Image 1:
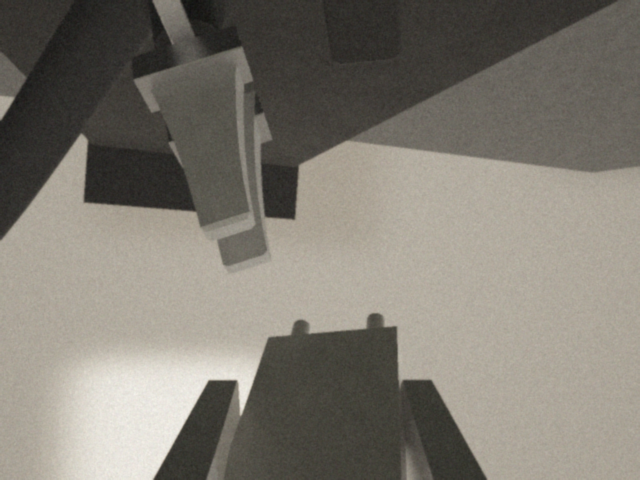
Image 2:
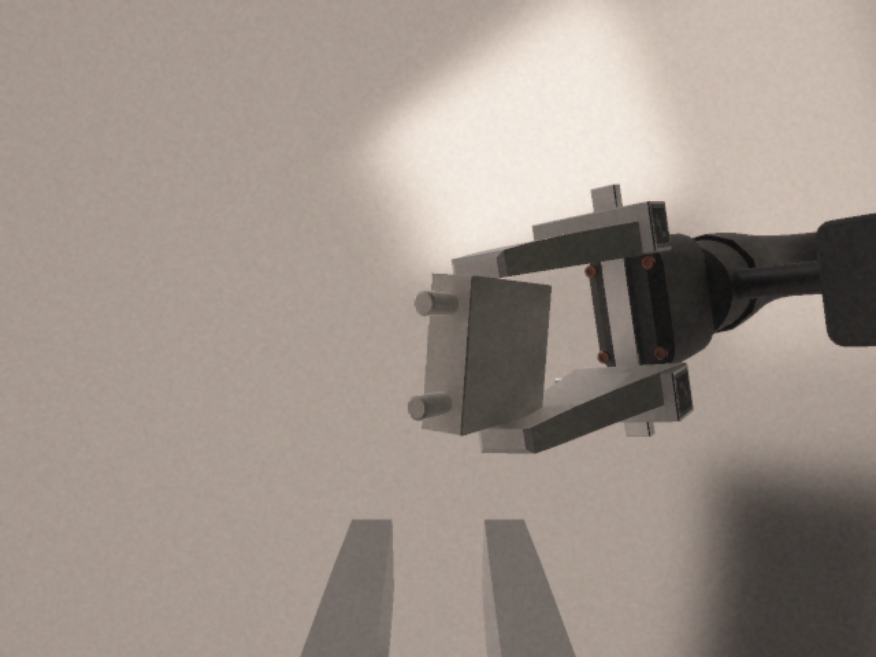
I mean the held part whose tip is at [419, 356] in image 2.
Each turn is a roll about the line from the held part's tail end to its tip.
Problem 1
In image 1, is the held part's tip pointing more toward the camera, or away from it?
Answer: away

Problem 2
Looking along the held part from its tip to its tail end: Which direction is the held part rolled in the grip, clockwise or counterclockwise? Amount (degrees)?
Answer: clockwise, 11 deg

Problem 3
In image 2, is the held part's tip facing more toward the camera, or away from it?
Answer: toward
